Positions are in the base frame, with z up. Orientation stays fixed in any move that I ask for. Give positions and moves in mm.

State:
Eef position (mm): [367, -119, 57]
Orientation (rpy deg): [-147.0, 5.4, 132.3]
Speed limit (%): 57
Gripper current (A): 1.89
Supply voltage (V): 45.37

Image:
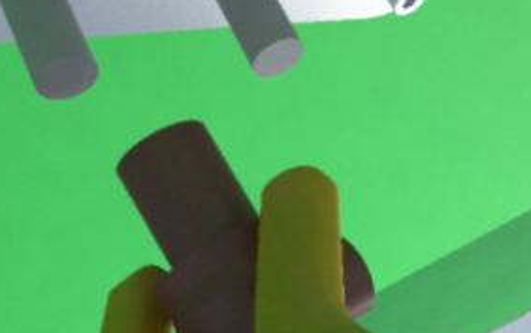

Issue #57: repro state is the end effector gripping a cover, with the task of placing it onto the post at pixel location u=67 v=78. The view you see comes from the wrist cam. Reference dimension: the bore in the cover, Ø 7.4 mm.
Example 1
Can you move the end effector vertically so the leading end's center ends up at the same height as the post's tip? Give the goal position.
[367, -119, 49]
